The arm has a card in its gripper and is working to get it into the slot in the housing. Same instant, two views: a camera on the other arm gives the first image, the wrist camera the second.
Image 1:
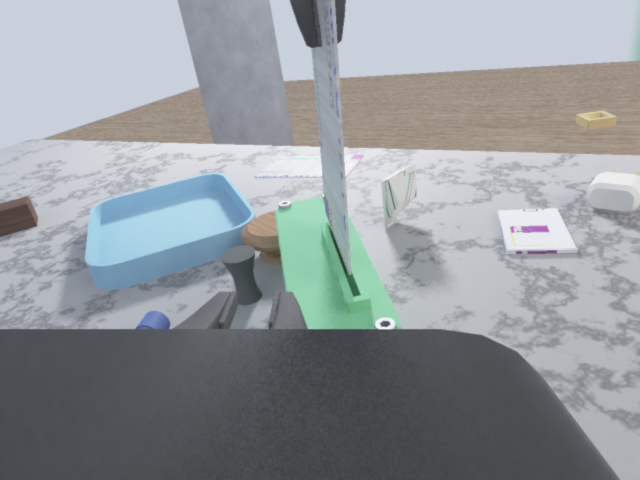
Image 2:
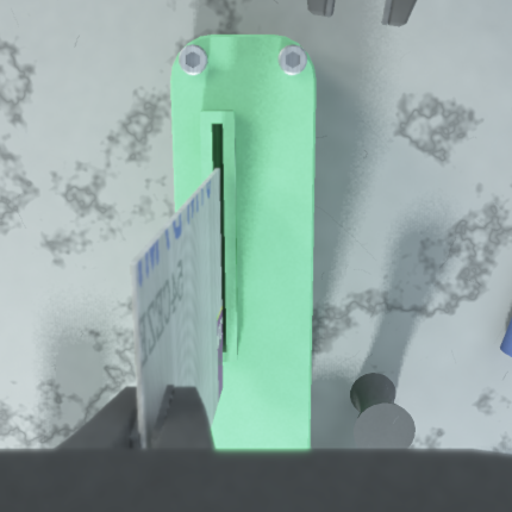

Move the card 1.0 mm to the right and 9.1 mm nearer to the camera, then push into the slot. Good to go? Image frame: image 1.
Not yet. Swing the card's rear end 3.5° to the left, pivoting on its tip. Then make that move, and slide it straight in.
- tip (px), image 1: (336, 239)
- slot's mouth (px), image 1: (341, 255)
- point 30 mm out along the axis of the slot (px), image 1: (330, 179)
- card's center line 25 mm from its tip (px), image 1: (332, 178)
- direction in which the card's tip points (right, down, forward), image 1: [0.08, 0.89, 0.45]
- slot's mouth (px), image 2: (219, 242)
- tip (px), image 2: (219, 282)
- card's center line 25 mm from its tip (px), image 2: (205, 314)
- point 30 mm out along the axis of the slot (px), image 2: (210, 276)
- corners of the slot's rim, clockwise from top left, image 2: (211, 122), (222, 122), (226, 352), (216, 352)
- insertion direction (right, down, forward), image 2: [0.00, -0.30, 0.96]
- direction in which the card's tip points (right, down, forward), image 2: [0.06, -0.30, 0.95]
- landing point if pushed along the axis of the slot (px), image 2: (220, 279)
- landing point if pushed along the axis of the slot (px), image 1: (337, 244)
